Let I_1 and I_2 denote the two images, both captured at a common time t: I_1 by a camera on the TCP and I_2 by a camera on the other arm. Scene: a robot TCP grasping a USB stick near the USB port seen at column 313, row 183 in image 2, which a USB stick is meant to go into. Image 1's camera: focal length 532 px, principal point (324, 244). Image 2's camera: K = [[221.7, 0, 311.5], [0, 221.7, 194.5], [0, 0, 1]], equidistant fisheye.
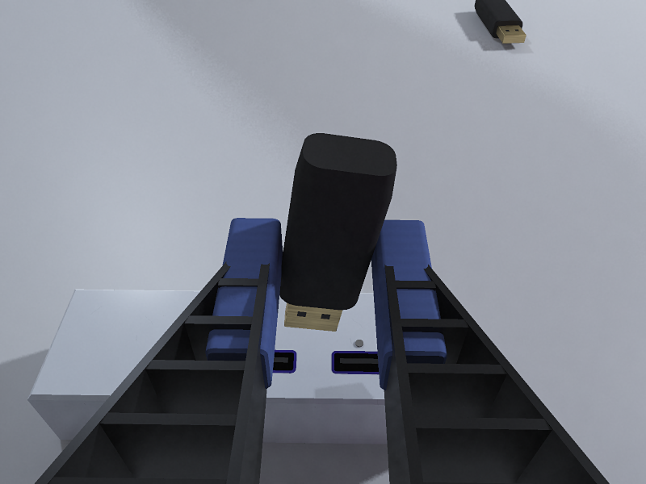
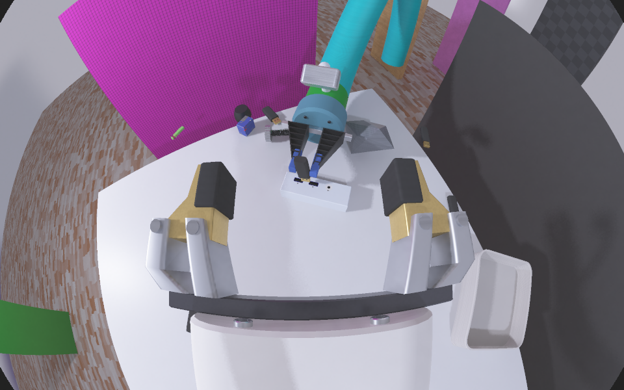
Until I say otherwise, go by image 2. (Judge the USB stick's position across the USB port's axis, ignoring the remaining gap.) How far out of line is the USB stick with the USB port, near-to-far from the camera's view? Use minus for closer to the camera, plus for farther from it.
-1.0 mm
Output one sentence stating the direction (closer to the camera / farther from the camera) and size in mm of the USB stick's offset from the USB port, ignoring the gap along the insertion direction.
The USB stick is 1.0 mm closer to the camera.
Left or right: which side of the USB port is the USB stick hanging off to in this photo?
left
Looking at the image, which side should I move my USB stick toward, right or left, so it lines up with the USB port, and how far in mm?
Right, 10.9 mm
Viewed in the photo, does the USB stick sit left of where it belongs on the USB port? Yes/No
Yes
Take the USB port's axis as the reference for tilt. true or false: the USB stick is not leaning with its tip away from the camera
true
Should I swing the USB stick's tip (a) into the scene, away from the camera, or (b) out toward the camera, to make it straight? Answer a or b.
a
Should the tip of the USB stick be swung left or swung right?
It should be swung left.
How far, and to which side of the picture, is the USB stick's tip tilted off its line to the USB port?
8° to the right
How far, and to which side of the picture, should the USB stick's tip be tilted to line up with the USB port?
8° to the left
